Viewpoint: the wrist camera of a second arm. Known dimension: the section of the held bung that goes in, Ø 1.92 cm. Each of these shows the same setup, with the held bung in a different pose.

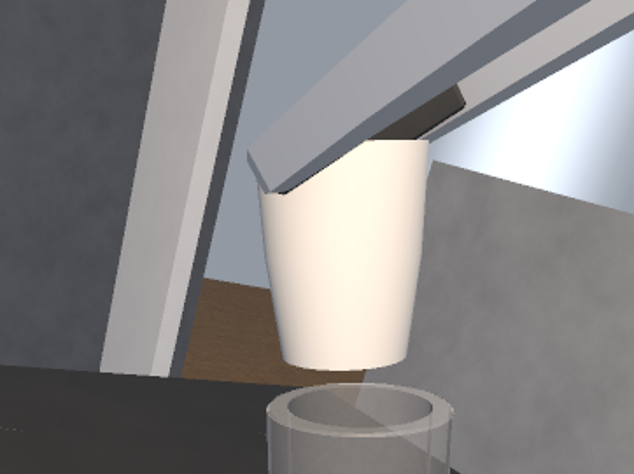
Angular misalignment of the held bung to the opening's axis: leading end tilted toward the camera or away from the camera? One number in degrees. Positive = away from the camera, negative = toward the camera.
1
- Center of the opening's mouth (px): (359, 405)
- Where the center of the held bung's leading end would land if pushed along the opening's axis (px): (343, 413)
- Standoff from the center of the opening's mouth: 8 mm

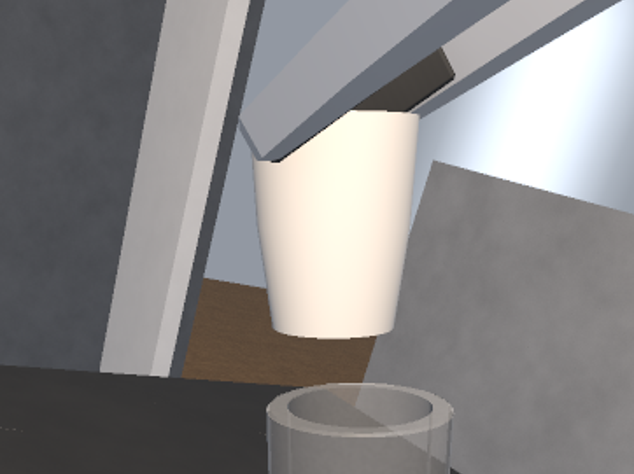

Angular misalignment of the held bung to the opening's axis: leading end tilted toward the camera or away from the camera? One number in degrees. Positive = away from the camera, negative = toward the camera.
0
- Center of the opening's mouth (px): (359, 405)
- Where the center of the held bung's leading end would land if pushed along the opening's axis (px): (332, 406)
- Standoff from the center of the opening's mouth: 11 mm
